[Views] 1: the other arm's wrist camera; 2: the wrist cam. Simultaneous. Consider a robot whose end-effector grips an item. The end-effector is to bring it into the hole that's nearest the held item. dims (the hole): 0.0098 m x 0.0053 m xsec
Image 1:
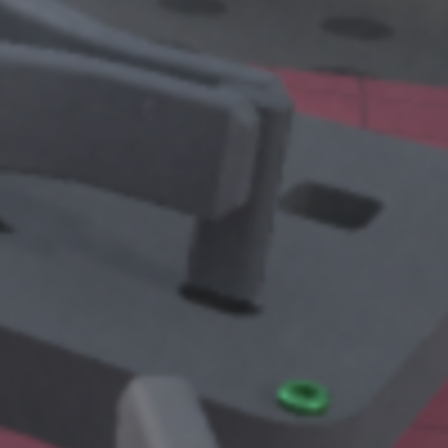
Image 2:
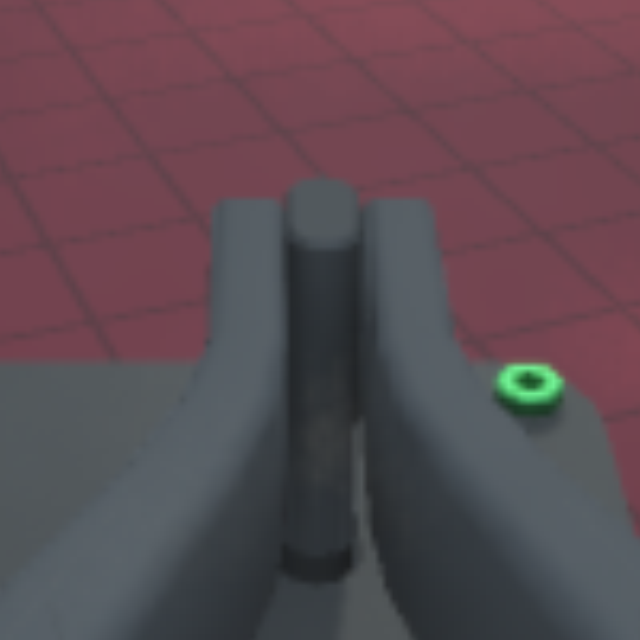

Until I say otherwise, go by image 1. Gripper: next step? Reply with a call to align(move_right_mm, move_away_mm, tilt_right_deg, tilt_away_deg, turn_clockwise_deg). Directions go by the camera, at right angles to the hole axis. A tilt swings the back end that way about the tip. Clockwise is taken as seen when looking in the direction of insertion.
align(0.0, 0.0, 0, 0, 0)
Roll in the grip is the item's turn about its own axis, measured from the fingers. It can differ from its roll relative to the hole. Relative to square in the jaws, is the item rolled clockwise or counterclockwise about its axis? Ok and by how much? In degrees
0°
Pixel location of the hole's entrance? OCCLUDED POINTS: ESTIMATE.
[220, 299]
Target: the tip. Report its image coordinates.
[222, 287]
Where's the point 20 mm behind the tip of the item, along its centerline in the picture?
[248, 131]
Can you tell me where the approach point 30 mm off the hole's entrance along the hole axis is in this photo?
[260, 61]
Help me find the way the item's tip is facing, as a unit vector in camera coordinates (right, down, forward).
[-0.03, 0.88, 0.47]
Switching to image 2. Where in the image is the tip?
[316, 518]
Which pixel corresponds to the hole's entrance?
[316, 536]
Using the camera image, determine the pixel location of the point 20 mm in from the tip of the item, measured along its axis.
[321, 272]
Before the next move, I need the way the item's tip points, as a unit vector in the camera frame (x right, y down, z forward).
[0.00, 0.90, 0.43]
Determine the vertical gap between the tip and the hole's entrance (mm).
1.6 mm
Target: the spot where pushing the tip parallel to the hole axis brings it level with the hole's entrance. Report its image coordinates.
[316, 536]
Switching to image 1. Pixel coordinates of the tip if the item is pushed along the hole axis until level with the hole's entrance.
[220, 299]
